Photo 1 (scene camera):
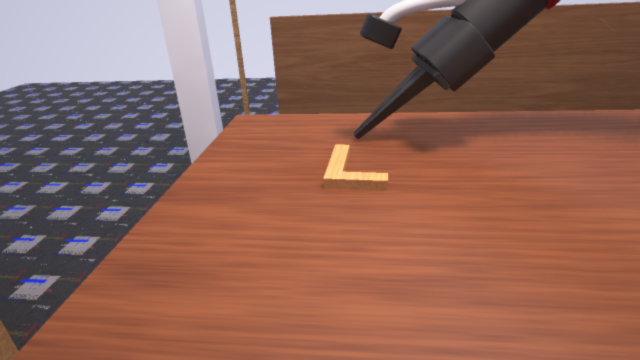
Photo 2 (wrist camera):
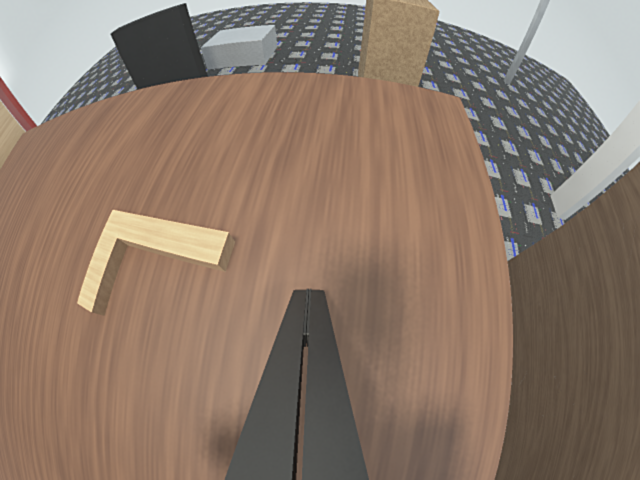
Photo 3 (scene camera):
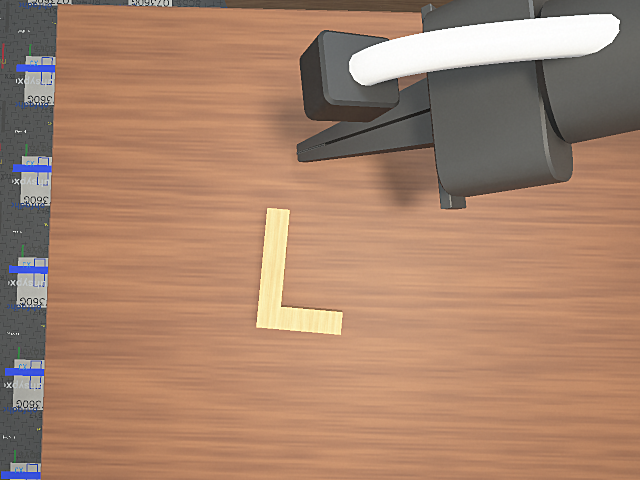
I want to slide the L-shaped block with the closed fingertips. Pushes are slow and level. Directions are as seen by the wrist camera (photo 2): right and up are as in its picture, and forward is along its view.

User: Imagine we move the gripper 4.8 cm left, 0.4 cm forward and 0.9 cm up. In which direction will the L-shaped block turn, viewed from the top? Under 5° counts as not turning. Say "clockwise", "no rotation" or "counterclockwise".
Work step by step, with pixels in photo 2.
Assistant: The push goes from (309, 294) to (203, 268).
In photo 2, it goes mostly left.
The center of mass is at (137, 250).
The push's line passes through the center of mass.
Pushing left, through the center of mass, slides it with almost no turn.
Answer: no rotation
